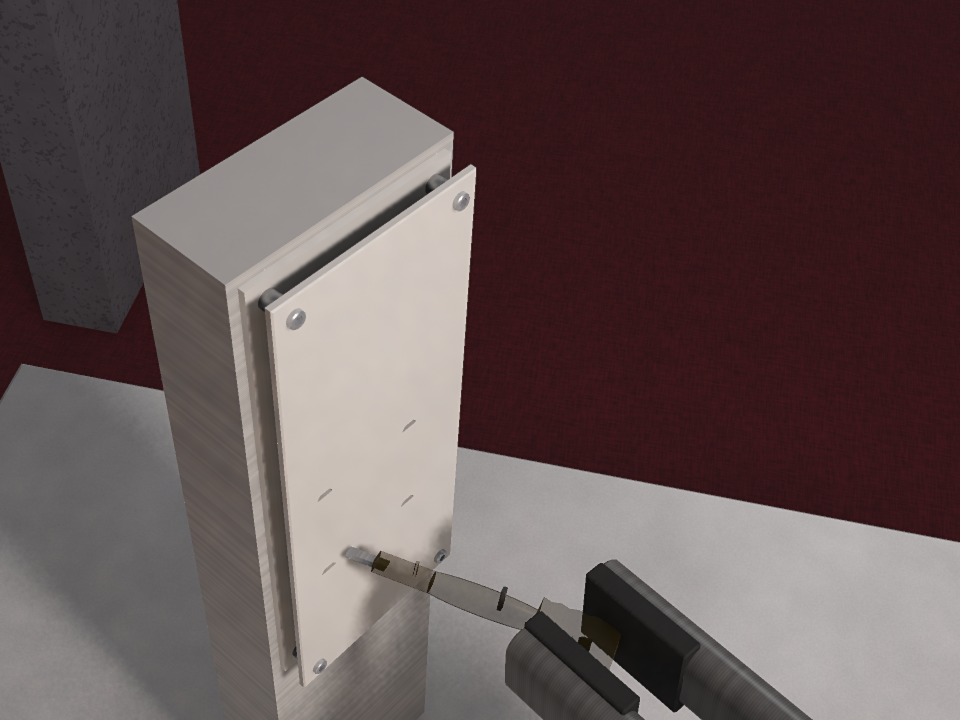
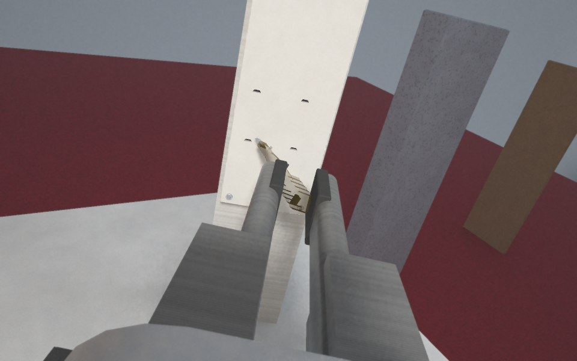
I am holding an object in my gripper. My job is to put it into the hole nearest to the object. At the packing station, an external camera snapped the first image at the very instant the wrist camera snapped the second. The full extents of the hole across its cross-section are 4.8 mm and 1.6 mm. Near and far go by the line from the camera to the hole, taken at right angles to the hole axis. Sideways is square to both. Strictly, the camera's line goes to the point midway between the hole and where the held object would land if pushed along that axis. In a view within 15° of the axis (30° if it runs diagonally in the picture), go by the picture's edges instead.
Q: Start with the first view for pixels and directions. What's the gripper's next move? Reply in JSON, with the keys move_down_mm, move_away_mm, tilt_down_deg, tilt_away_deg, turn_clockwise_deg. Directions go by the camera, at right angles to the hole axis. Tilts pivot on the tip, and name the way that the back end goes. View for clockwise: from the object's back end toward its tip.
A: {"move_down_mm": 6.3, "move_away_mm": -0.2, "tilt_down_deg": 18, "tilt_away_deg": -10, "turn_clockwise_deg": -20}

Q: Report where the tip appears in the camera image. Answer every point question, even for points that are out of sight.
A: [348, 550]

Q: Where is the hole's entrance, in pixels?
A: [328, 567]

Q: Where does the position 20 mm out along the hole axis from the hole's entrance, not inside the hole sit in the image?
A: [386, 615]

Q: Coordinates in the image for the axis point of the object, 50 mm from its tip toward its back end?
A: [535, 621]

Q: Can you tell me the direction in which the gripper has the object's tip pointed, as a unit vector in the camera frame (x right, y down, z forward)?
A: [-0.93, -0.32, 0.19]

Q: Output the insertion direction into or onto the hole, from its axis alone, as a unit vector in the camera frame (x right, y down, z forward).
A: [-0.75, -0.52, 0.41]

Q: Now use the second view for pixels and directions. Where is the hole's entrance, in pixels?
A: [248, 140]

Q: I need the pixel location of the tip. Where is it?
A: [258, 139]

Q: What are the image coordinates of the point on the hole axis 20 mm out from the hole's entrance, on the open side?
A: [246, 153]

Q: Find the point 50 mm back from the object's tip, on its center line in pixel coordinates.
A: [287, 182]

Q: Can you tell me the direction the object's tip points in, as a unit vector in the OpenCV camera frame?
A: [-0.37, -0.52, 0.77]

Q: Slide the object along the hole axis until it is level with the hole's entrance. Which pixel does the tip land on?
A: [258, 138]

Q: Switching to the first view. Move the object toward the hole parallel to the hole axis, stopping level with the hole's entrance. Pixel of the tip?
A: [345, 548]

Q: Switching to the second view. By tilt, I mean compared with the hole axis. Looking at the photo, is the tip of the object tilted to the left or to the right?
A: To the left.

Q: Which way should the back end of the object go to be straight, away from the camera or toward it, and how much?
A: Toward the camera, 3 degrees.
